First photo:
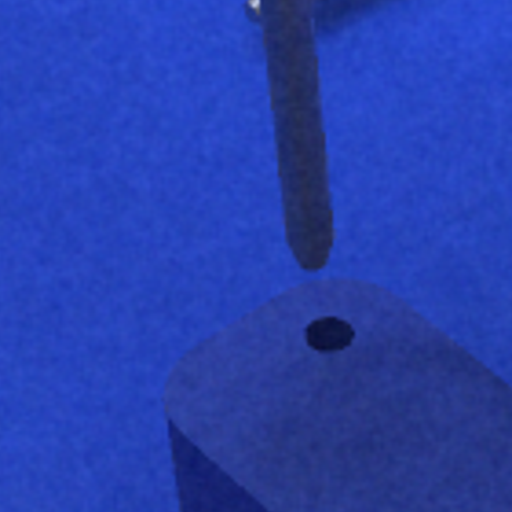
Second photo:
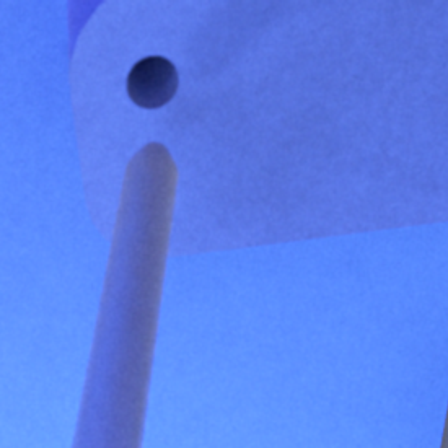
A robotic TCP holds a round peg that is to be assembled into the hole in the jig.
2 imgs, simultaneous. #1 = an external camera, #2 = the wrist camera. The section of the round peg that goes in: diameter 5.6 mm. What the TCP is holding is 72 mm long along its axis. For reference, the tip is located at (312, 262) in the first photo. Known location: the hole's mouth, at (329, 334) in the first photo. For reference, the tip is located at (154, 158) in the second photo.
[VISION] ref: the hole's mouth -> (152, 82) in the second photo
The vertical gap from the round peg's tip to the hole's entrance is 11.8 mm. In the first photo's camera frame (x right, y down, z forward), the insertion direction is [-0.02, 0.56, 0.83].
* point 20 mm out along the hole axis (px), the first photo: (320, 205)
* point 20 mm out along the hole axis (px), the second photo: (165, 194)
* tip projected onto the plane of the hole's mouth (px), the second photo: (147, 95)
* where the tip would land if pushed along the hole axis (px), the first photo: (317, 336)
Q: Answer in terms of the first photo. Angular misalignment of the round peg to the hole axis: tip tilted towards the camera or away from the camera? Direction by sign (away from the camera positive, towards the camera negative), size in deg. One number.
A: -10
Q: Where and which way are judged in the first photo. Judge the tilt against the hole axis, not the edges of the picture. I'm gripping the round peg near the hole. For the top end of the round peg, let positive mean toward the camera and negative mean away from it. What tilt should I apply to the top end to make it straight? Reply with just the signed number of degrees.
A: 10
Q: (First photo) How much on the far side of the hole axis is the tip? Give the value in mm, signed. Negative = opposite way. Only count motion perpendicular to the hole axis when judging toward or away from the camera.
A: 0
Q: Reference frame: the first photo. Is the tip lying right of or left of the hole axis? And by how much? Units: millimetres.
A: left, 1 mm
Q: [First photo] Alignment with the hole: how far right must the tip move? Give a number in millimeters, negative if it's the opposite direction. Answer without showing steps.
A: +1
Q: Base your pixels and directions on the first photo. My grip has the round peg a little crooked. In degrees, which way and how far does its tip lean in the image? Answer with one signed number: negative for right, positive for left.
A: -2°
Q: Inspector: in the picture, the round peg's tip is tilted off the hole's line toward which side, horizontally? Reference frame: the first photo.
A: Right
